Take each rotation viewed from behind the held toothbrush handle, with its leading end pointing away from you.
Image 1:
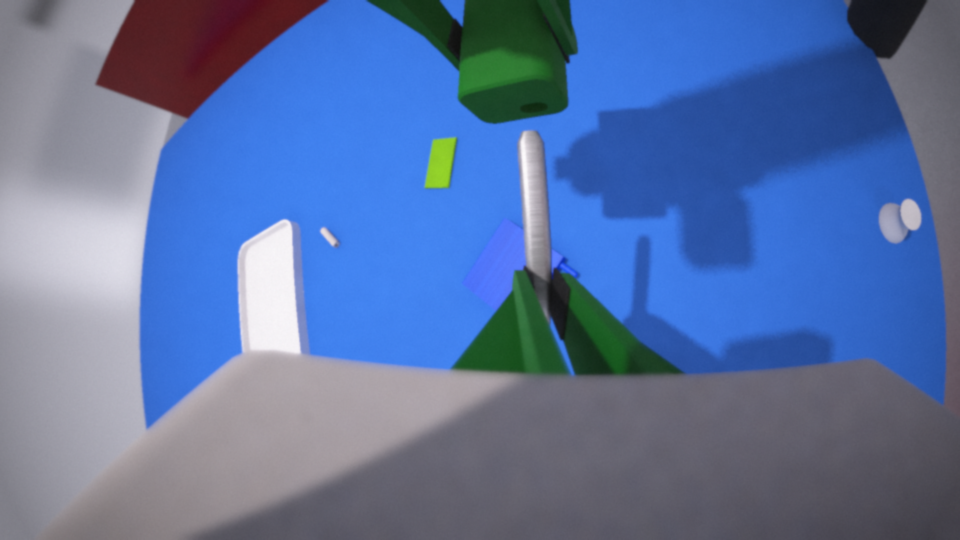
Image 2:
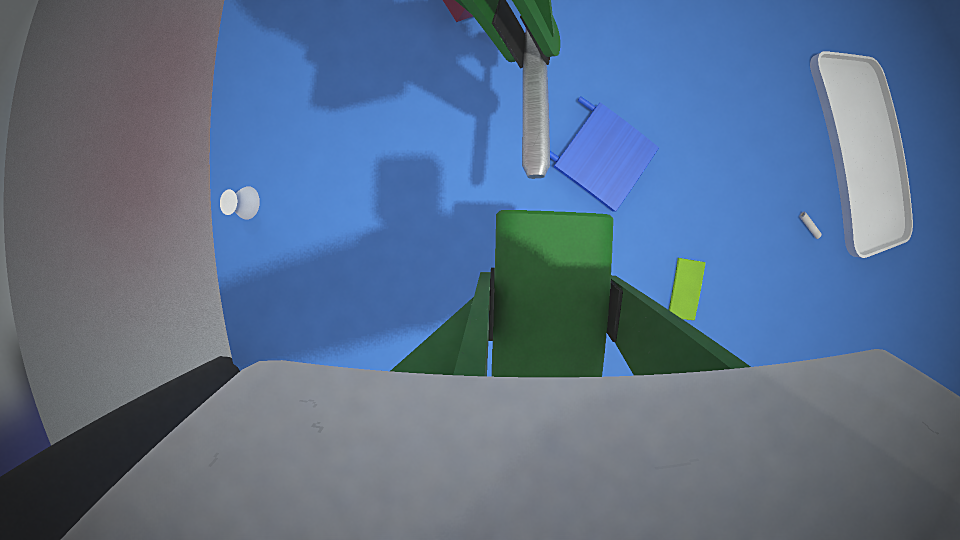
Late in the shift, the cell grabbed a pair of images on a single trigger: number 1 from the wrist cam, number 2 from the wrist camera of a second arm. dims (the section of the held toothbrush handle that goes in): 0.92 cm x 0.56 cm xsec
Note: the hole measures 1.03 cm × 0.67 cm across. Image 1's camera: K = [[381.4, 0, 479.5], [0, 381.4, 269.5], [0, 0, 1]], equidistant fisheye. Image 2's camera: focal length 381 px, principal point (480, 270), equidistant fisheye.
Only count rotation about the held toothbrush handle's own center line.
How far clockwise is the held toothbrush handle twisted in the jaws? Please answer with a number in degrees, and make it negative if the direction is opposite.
-8
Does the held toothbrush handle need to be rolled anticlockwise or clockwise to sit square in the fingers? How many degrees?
clockwise, 8°
